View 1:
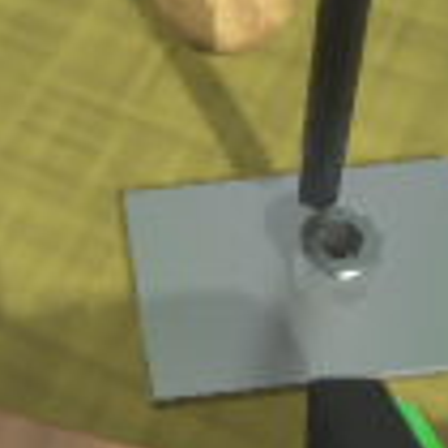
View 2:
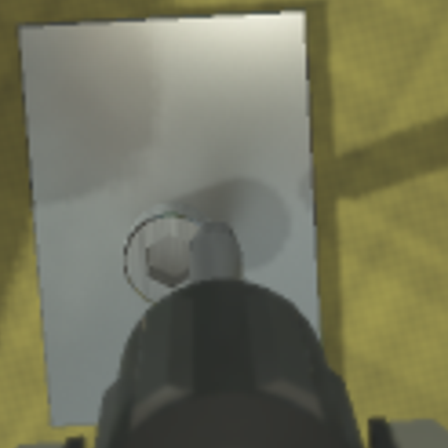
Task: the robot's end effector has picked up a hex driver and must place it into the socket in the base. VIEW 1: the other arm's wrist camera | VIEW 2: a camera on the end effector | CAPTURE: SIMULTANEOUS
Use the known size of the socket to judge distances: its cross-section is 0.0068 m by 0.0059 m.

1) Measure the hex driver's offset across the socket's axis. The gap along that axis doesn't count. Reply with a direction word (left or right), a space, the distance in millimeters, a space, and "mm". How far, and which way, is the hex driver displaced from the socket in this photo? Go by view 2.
right 5.3 mm
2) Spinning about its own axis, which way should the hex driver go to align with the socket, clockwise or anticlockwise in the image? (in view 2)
It should go clockwise.
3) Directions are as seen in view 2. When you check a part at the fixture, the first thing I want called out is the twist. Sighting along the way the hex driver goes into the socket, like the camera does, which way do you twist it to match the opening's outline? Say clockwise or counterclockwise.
clockwise
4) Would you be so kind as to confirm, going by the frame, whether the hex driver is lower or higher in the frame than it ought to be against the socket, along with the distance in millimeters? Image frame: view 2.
Higher, 2.7 mm
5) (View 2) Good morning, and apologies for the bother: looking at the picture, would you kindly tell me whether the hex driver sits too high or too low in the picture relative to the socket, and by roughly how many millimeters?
Too high, by 2.7 mm
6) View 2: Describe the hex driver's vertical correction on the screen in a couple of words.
Move it down
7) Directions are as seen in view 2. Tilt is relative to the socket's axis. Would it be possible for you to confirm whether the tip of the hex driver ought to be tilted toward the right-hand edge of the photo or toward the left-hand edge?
It ought to be tilted toward the right-hand edge.
